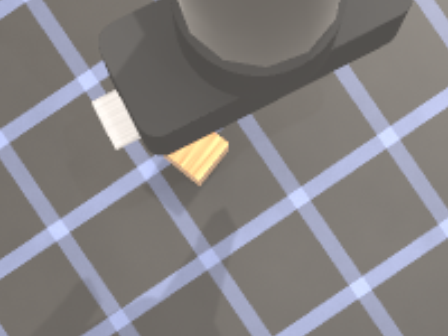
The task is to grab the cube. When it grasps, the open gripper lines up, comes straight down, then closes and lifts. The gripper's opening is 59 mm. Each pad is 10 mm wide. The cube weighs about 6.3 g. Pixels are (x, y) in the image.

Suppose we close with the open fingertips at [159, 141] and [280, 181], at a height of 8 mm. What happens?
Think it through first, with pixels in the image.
Way in: clear.
The fingers overlap it by 14 mm from their tips.
Width at the pads: 22 mm
Once gripped, the pads press on it about 5° from head-on.
Weight: about 6.3 g
Center of mass: [195, 150], 1 mm horizontally from the middle of where it's gripped
The pads can hold that.
Answer: It's held firmly, and lifts cleanly.
